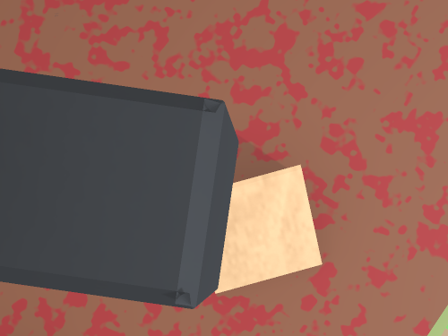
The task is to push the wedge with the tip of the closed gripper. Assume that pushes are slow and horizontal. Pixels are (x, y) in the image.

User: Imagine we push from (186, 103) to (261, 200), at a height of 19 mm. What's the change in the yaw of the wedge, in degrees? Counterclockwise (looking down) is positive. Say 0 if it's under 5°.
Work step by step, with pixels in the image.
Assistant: In the image, it goes mostly down.
The center of mass is at (252, 220).
The push's line passes right of the center of mass.
Pushing down, right of the center of mass, turns it clockwise.
Answer: -23
